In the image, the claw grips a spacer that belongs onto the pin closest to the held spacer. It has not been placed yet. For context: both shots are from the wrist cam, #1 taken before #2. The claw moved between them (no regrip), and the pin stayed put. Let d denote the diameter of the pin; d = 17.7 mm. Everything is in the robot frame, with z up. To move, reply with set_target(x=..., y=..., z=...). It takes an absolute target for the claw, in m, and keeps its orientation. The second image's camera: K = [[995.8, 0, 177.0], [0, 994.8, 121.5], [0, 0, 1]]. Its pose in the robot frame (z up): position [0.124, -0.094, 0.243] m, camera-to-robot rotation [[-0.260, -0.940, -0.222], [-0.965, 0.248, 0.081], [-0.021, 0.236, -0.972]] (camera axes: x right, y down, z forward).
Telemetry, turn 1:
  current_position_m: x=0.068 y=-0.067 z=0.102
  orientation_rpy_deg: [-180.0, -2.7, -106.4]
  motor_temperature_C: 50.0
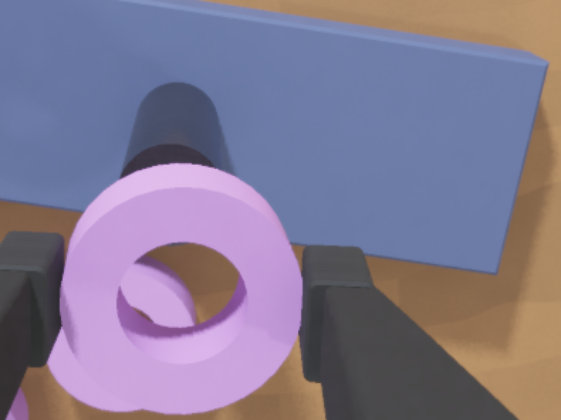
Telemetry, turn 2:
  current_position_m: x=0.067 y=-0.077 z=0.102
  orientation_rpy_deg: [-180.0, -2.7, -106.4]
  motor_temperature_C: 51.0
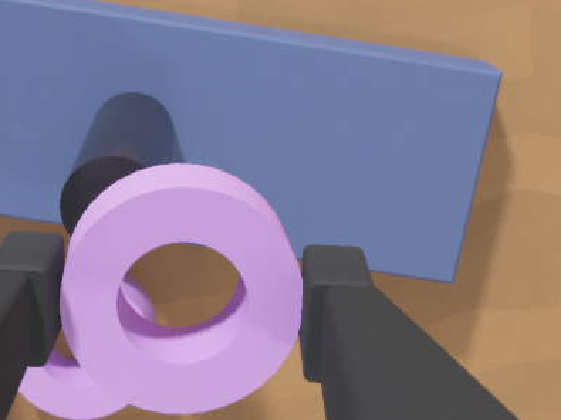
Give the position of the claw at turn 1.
x=0.068 y=-0.067 z=0.102

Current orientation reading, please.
[-180.0, -2.7, -106.4]
